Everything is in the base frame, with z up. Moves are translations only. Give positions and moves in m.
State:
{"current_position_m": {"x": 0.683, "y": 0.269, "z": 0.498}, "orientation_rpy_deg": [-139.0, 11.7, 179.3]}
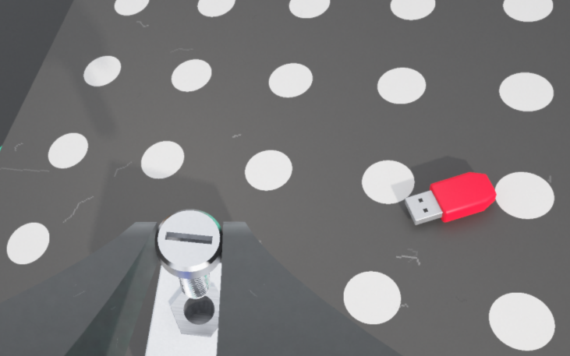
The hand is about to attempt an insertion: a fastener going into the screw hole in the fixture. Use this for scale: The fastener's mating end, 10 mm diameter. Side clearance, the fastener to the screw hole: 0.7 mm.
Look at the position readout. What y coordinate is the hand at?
0.269
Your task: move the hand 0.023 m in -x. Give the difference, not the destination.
{"x": -0.023, "y": 0.000, "z": 0.000}
